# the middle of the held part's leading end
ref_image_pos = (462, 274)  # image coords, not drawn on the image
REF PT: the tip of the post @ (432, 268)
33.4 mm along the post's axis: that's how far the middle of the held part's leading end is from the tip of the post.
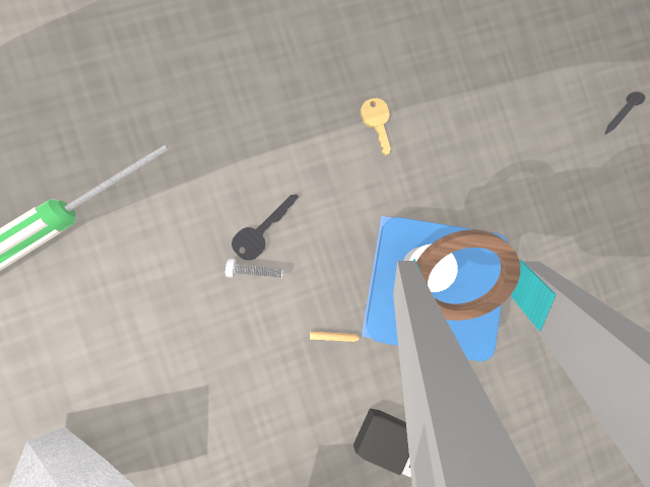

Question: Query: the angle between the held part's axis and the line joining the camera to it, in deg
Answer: 40

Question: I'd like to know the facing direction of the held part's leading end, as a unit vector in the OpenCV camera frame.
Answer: [0.01, -0.47, 0.88]

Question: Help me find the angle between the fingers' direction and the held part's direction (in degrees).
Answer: 0

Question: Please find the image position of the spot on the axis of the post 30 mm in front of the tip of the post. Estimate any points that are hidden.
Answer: (450, 268)

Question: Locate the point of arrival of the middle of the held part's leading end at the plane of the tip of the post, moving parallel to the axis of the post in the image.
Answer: (440, 273)

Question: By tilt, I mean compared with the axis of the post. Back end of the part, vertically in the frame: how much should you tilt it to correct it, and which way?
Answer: 32°, up

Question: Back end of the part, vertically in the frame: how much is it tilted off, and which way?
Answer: 32°, down

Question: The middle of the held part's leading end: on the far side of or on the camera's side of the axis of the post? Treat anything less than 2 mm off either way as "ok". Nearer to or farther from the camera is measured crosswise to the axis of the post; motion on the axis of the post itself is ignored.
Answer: far side

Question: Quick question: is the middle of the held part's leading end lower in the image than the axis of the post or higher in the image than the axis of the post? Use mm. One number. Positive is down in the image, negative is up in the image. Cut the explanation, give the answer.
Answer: 2.5

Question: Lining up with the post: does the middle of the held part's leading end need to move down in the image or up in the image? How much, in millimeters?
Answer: 2.5 mm up

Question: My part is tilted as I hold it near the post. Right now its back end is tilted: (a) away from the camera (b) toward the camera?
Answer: a

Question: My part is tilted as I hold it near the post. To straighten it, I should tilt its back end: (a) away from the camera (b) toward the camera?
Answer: b
